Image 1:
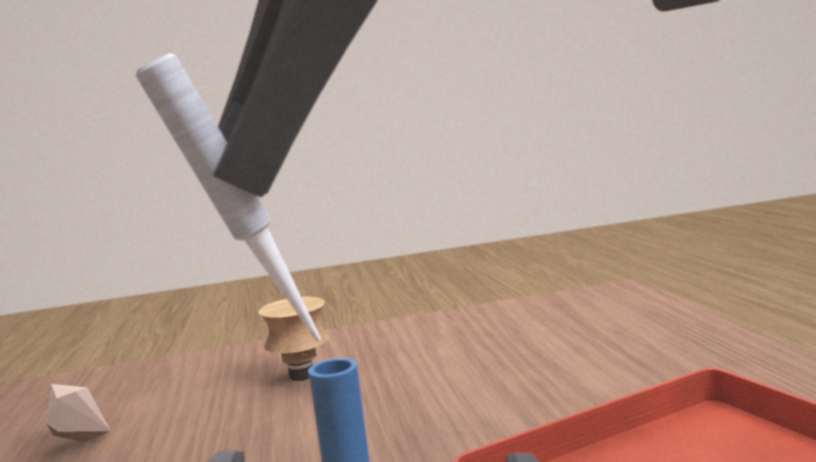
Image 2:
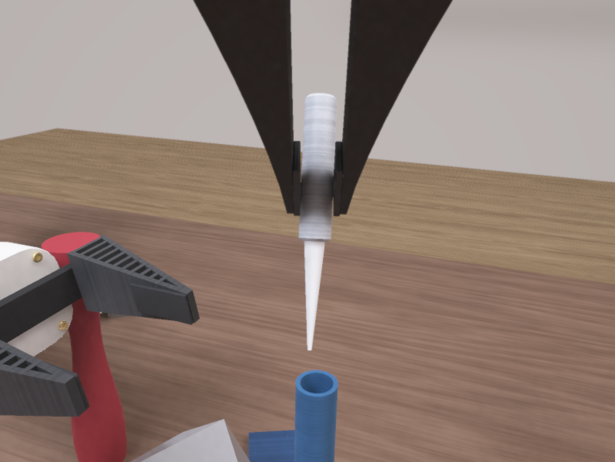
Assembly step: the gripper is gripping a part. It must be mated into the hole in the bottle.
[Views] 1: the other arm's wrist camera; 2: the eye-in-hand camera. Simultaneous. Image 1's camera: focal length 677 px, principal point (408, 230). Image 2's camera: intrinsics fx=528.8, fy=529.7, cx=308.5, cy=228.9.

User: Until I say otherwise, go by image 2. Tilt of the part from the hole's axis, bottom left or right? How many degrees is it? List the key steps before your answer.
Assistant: Bottom at (309, 350)
50 mm back along its center line: (316, 210)
If it were straight, that would be at (313, 217)
The difference has a component of 2.4 px right
At about 2.93 px/mm, that's 2.4 / 2.93 = 0.8 mm
Its rear end leans asin(0.8 / 50) = 1° that way, so its bottom points left
Final answer: left, 1°
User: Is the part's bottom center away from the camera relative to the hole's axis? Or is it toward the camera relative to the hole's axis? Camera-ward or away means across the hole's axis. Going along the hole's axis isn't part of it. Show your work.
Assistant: Image 2: bottom at (309, 350), hole at (316, 382)
Image 1: bottom at (318, 340), hole at (332, 367)
Let g be the gap along the axis, d the offset away from image 2's camera, and s the offset to the right in image 2
s ≈ -2.9 mm
In image 2 it looks 11.1 mm out along the axis: 0.8 g + 0.6 d + 0.01 s = 11.1
In image 1 it looks -3.0 mm across the axis (right is positive): -0.94 d - 0.34 s = -3.0
Solving: g = 10.7 mm, d = 4.2 mm
Final answer: away
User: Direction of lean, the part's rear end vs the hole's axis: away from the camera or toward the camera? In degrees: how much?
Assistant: away, 22°
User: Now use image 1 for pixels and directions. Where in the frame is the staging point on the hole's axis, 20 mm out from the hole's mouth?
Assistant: (324, 305)
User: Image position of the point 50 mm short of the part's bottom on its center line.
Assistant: (234, 197)
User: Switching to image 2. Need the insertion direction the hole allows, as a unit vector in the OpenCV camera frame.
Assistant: [-0.02, 0.94, 0.35]
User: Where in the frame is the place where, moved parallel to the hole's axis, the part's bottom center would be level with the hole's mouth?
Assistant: (308, 375)
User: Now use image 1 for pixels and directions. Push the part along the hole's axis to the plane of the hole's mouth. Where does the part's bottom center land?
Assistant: (323, 373)
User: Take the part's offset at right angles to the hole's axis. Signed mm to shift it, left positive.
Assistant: -3.1 mm
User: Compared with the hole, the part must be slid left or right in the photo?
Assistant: Right
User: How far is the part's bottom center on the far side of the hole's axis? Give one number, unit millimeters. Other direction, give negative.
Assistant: -4.2
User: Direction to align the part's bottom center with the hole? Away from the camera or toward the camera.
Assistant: away
